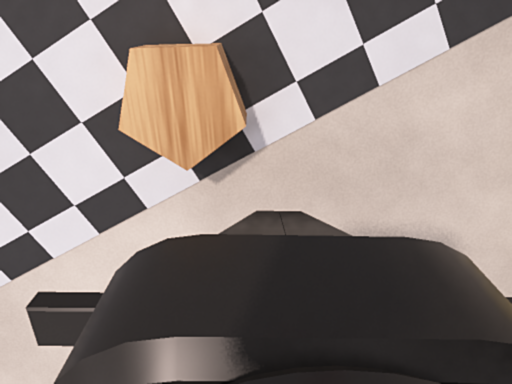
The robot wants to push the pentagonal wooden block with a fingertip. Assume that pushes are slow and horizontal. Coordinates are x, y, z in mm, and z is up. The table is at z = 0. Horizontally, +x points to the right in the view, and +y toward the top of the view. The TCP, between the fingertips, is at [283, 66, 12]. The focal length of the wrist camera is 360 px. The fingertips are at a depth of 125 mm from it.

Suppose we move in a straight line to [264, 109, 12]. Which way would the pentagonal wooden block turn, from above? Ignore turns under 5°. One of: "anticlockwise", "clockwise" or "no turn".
anticlockwise

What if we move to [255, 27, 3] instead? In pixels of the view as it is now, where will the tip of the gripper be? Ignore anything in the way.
[208, 288]

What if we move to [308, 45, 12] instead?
[343, 266]
